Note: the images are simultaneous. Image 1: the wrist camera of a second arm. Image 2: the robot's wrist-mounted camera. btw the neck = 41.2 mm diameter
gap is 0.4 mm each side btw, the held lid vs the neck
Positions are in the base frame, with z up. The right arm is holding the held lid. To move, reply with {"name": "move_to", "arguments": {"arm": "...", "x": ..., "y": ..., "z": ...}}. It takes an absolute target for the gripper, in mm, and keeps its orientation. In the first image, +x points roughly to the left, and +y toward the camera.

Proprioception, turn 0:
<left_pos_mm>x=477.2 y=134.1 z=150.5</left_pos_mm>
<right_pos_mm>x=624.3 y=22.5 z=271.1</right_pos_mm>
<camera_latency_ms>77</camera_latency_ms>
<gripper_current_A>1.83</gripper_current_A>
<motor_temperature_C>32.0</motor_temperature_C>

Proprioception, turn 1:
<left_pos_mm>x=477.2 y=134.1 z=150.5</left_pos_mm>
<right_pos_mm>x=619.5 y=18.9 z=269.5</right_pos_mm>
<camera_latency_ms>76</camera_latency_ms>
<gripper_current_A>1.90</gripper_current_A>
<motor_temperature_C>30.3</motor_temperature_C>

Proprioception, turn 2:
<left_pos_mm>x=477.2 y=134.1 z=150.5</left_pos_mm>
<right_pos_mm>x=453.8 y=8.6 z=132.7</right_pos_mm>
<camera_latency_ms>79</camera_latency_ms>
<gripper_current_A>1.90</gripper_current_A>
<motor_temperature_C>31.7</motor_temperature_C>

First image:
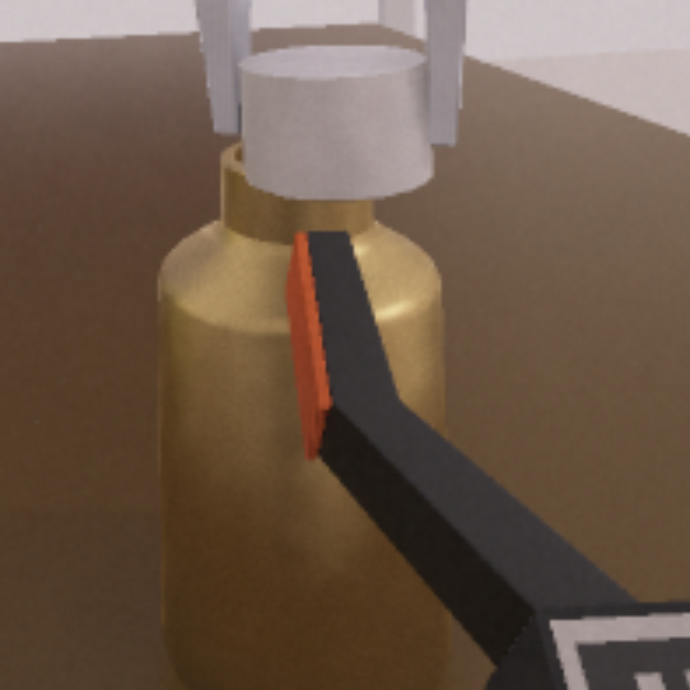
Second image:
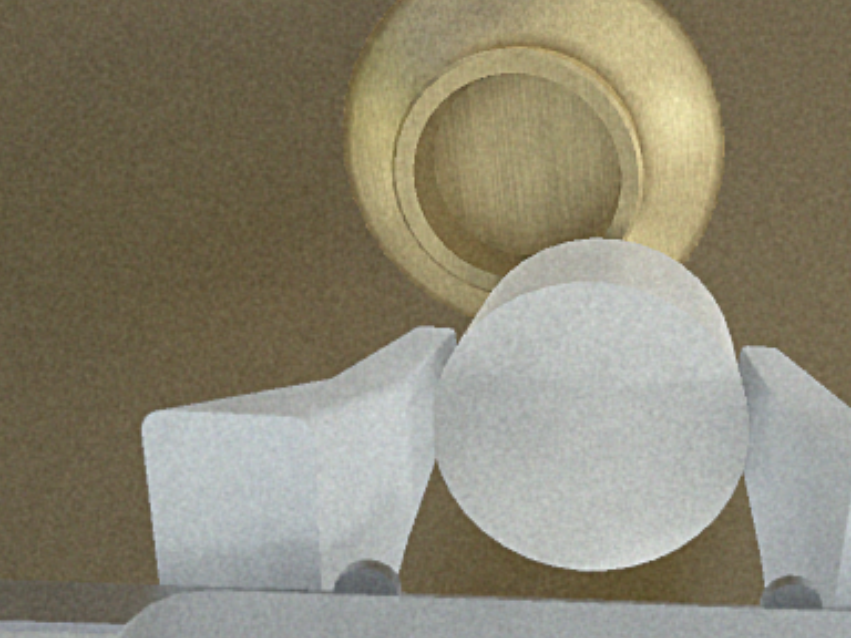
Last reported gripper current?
1.90 A
